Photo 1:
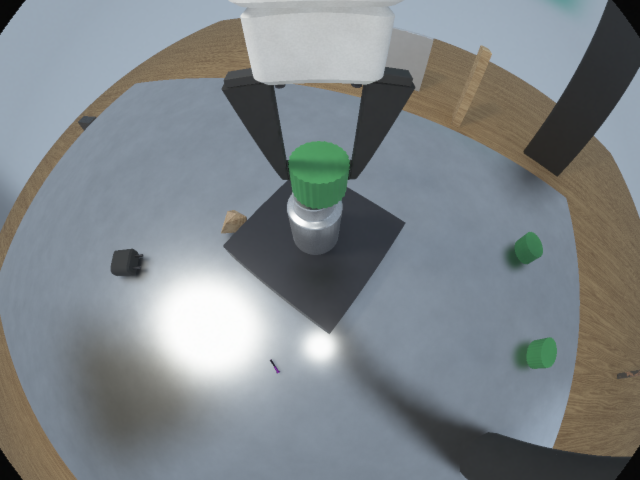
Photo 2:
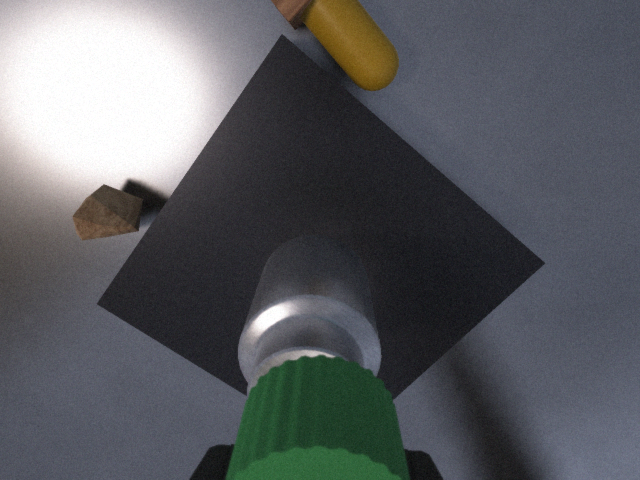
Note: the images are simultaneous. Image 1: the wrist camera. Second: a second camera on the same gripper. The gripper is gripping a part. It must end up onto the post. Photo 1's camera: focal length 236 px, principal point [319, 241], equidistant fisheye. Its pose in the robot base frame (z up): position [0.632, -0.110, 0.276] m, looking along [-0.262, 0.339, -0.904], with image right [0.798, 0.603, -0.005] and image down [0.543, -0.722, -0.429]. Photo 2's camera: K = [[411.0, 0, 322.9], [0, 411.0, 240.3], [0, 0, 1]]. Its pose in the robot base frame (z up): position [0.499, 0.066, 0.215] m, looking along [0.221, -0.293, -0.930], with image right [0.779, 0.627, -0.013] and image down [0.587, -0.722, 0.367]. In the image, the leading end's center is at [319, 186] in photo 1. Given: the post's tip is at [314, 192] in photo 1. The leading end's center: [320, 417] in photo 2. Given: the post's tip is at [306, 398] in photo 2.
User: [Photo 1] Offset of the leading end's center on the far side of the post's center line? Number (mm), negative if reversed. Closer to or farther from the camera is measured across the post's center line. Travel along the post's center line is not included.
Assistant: +0.1
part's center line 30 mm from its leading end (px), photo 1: [319, 161]
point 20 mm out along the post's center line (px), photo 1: [313, 177]
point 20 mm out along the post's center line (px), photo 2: [302, 450]
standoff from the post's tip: 7.9 mm
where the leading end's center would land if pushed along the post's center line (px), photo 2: [320, 398]
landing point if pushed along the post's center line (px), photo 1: [319, 192]
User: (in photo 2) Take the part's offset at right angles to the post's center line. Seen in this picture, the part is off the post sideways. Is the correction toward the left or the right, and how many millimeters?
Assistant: Toward the left, 4.4 mm
